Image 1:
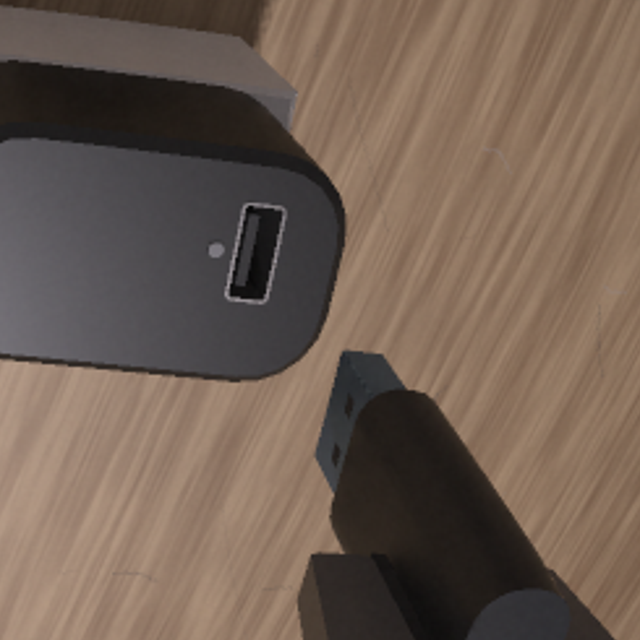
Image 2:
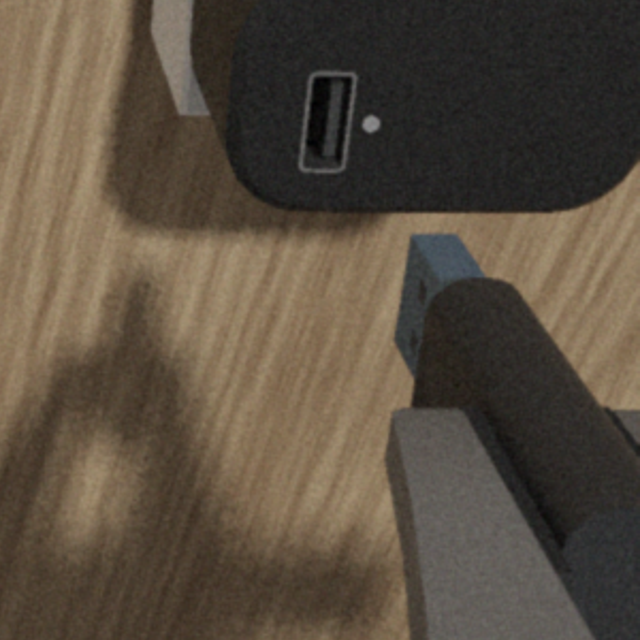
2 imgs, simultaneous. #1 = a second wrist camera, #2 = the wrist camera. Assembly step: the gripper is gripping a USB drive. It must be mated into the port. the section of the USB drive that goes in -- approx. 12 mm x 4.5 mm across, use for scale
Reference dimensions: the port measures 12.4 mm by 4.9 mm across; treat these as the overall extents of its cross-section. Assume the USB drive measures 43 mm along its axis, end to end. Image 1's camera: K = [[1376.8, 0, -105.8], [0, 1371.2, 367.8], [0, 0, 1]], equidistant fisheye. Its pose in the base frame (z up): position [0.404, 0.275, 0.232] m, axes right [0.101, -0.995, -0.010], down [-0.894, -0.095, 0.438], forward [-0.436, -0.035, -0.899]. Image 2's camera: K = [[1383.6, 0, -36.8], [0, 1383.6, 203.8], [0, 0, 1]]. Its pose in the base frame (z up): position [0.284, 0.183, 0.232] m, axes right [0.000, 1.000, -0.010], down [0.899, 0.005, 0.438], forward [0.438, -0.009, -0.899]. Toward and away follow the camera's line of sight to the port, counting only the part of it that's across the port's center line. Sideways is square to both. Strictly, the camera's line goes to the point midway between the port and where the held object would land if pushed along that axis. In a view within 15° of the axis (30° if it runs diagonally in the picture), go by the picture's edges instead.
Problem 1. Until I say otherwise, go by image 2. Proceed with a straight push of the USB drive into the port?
Yes. It's lined up and straight, so push it straight in.

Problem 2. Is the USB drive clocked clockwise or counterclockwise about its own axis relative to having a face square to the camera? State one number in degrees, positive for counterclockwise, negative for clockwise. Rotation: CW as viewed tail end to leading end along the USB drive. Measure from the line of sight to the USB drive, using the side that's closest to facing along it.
-33.6
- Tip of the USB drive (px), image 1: (348, 405)
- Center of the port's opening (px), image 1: (255, 253)
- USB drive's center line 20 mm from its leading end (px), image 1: (409, 511)
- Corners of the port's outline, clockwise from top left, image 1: (246, 205), (283, 209), (264, 301), (227, 296)
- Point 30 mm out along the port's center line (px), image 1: (319, 356)
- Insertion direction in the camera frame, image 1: [0.01, -0.44, 0.90]
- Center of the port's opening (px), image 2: (327, 122)
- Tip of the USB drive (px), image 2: (424, 288)
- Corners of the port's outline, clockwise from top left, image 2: (312, 75), (353, 75), (341, 169), (301, 168)
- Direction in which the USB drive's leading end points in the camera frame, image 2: [0.01, -0.44, 0.90]
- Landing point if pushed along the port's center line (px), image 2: (327, 122)
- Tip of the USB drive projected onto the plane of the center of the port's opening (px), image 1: (255, 253)
